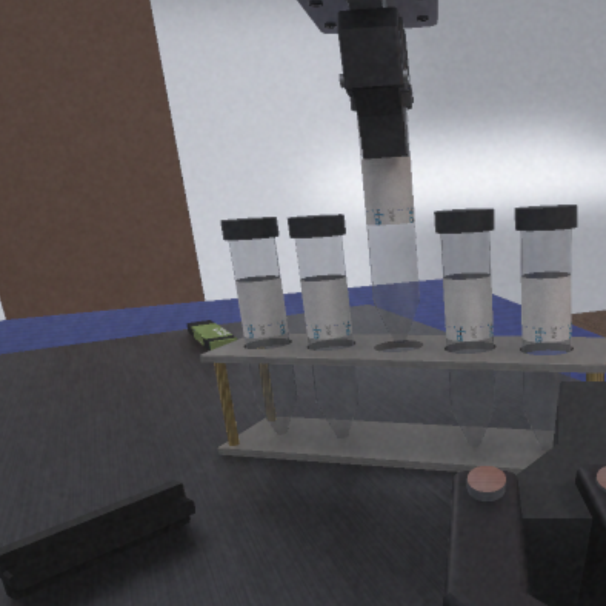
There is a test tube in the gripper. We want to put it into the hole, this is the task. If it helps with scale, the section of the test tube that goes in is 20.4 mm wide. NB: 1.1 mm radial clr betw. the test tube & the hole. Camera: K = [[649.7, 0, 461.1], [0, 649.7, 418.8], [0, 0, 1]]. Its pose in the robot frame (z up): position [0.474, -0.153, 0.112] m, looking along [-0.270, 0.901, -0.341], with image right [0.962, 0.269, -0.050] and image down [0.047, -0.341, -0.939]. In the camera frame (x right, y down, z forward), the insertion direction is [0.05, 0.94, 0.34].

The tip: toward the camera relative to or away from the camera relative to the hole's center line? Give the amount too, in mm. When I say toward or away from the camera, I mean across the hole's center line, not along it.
Unclear from this view: somewhere between 10.0 mm toward and 3.0 mm away. A closer look or another angle would help.

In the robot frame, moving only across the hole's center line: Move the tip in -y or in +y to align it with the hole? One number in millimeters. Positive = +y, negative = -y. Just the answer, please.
0.0

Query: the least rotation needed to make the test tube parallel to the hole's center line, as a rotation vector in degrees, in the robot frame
[0, 0, 0]

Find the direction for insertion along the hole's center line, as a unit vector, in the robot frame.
[0.00, 0.00, -1.00]

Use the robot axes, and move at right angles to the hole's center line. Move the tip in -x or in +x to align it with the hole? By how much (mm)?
-x, 0.8 mm

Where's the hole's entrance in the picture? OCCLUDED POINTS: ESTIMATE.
[398, 346]

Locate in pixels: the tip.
[400, 341]

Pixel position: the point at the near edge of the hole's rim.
[399, 351]

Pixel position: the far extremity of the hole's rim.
[398, 340]

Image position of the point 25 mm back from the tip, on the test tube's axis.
[395, 285]

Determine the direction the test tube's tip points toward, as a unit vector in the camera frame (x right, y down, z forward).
[0.04, 0.94, 0.34]

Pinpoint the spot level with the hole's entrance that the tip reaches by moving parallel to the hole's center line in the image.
[400, 346]
